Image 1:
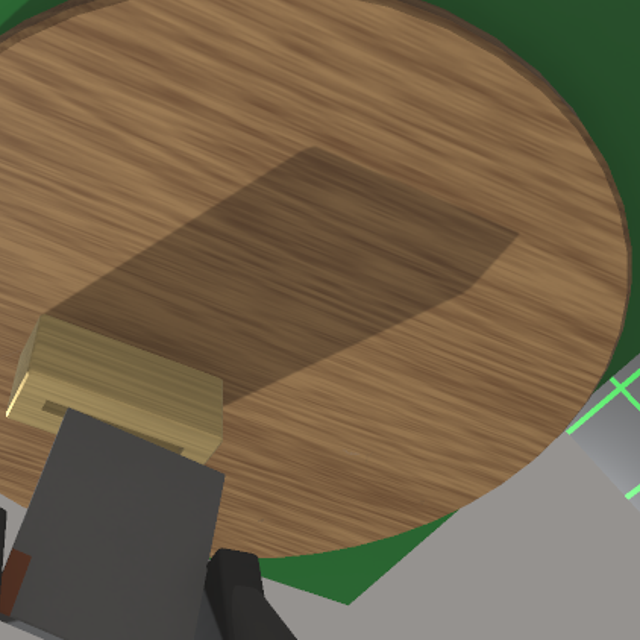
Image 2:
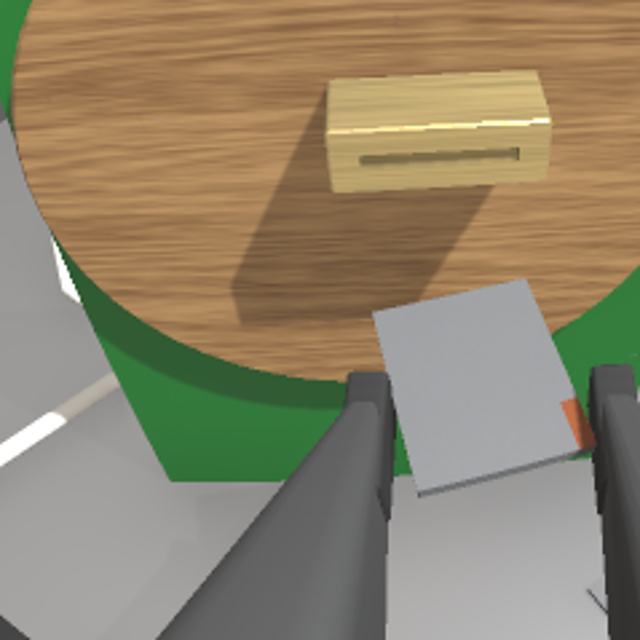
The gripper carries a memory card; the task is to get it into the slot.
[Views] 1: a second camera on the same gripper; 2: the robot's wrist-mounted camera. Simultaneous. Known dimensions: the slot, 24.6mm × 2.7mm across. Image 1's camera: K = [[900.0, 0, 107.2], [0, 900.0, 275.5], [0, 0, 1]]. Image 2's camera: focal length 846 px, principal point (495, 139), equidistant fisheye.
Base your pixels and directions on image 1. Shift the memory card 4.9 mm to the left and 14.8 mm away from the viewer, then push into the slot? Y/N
No. Tilt the memory card's tail end 9 degrees to the right, pivoting on its leading end. Turn it 4 degrees clockwise, as seen from its tail end. Then make that move, and guide it straight in.
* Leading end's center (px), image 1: (144, 444)
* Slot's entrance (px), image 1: (113, 429)
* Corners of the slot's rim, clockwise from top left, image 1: (46, 399), (185, 448), (178, 457), (40, 410)
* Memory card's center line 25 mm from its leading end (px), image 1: (99, 598)
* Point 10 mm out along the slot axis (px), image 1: (107, 478)
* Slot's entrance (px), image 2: (439, 158)
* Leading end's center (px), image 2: (449, 299)
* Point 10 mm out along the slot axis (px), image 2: (445, 202)
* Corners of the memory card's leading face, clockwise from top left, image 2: (372, 311), (525, 277), (525, 286), (374, 320)
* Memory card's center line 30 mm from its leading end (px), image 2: (504, 459)
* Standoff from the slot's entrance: 14.9 mm
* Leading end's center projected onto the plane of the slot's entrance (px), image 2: (442, 231)
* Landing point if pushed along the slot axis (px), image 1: (151, 369)
